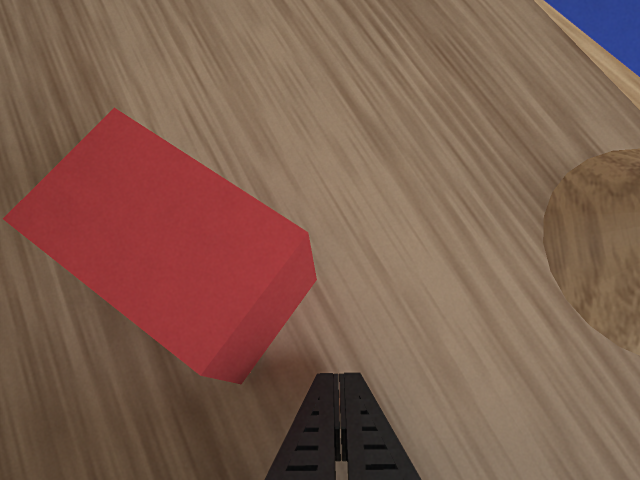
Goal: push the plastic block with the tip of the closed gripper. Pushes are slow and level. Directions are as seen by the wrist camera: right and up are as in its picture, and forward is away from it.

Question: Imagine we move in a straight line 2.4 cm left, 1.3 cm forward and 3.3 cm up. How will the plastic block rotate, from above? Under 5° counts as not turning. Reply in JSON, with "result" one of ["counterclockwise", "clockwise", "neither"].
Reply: {"result": "counterclockwise"}
